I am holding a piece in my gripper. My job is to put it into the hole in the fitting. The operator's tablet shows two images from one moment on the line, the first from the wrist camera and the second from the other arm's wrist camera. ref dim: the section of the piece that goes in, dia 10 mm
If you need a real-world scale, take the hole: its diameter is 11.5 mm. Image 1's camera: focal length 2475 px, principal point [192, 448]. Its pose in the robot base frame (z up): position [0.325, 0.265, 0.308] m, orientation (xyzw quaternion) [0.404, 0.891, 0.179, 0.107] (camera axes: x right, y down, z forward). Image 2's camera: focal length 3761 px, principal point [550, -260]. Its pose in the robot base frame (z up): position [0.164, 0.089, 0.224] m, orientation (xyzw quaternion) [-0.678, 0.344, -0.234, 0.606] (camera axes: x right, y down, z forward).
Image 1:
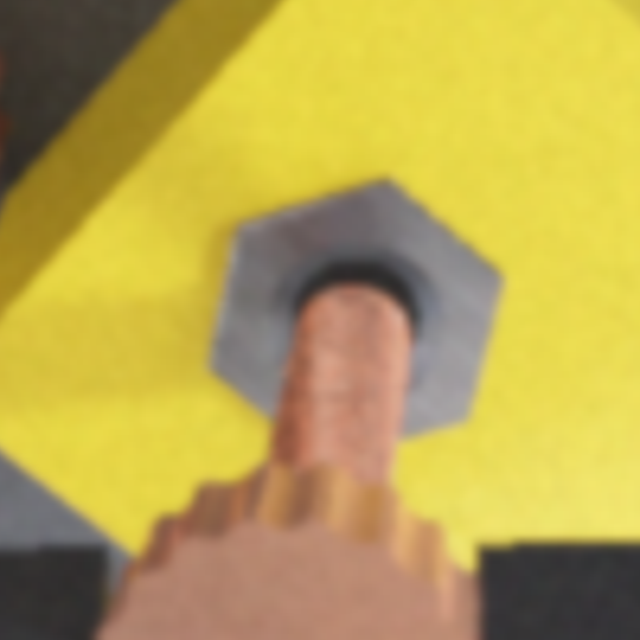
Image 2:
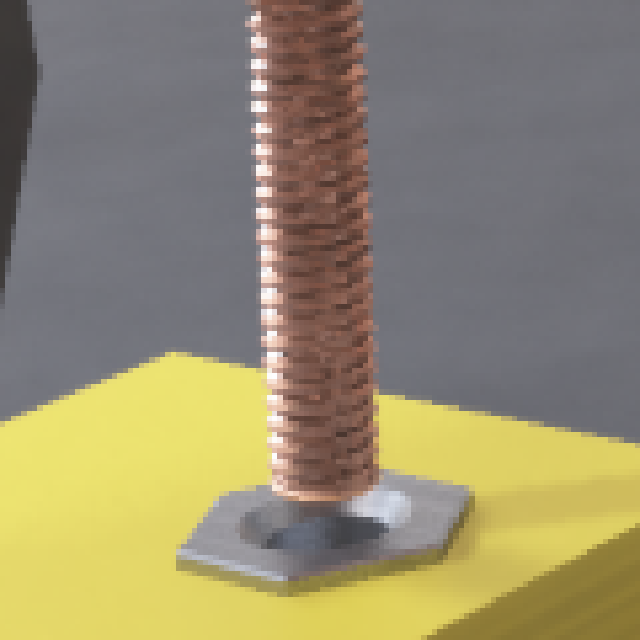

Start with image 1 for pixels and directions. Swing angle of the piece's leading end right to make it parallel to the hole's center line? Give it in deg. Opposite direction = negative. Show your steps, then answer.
Leading end at [352, 340]
50 mm back along its center line: [307, 589]
If it were straight, that would be at [361, 613]
The difference has a component of 53.2 px left
At about 14.99 px/mm, that's 53.2 / 14.99 = 3.5 mm
Its tail end leans asin(3.5 / 50) = 4° that way, so its leading end points right
So: -4
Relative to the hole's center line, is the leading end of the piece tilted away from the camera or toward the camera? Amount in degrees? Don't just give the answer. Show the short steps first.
If it were straight, the piece would be seen about 21° from end-on
It's seen about 20° from end-on
Its tail end leans 21 - 20 = 1° toward the camera, so its leading end points away from the camera
So: 1° away
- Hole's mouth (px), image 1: [355, 327]
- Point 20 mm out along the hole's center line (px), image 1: [359, 419]
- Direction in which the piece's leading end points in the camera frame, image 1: [0.12, -0.37, 0.92]
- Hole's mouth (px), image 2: [325, 517]
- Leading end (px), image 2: [325, 484]
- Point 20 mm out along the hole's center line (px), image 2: [299, 298]
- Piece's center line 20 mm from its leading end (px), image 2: [316, 265]
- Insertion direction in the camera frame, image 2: [0.10, 0.98, 0.15]
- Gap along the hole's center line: 3.1 mm
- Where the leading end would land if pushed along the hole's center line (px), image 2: [329, 517]
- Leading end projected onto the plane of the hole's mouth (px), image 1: [351, 327]
